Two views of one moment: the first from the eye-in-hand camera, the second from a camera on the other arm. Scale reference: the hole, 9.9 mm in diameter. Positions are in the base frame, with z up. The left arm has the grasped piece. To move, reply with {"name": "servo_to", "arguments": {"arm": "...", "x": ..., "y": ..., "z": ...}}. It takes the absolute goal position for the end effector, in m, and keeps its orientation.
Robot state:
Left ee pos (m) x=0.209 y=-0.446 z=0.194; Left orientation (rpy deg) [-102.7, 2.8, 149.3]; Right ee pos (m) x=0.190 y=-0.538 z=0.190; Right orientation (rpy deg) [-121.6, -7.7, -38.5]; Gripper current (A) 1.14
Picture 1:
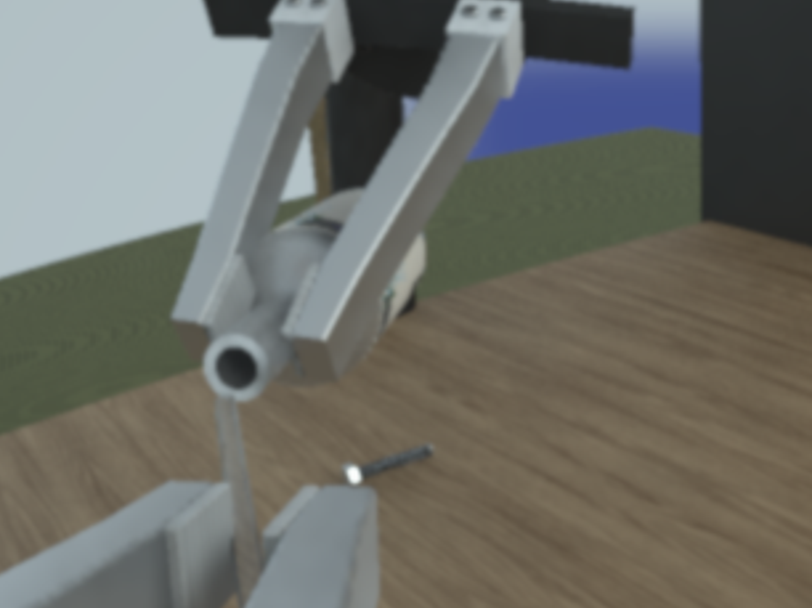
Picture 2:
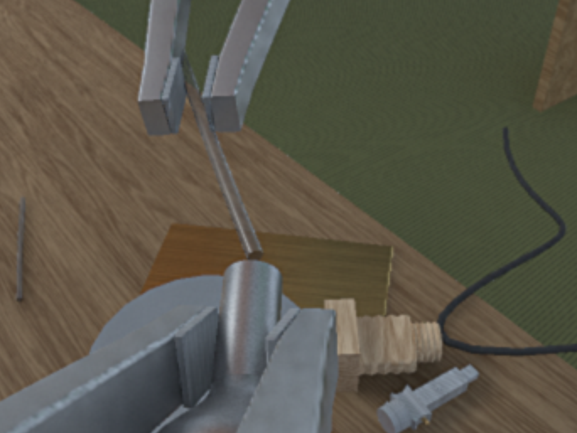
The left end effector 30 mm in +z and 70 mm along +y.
{"name": "servo_to", "arguments": {"arm": "left", "x": 0.209, "y": -0.376, "z": 0.224}}
